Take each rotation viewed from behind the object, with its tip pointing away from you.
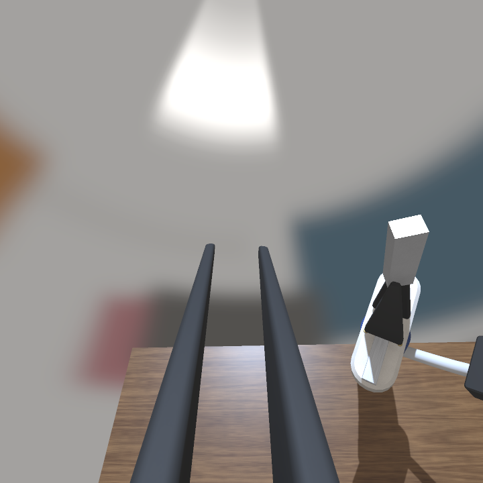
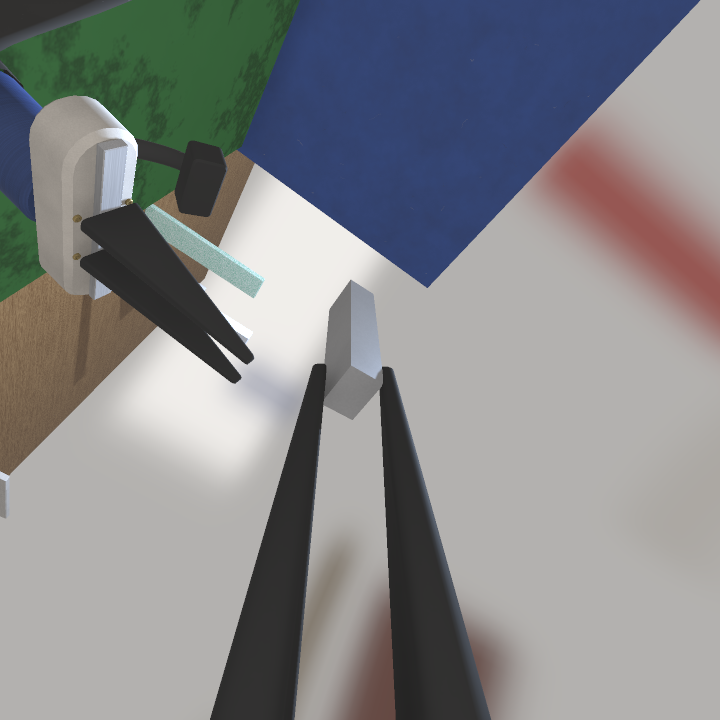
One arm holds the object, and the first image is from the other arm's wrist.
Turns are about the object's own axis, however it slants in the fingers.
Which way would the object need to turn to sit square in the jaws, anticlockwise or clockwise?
anticlockwise

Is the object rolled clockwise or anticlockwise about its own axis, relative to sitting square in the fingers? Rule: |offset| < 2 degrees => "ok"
clockwise

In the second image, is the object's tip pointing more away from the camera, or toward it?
away

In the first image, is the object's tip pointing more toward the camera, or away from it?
toward
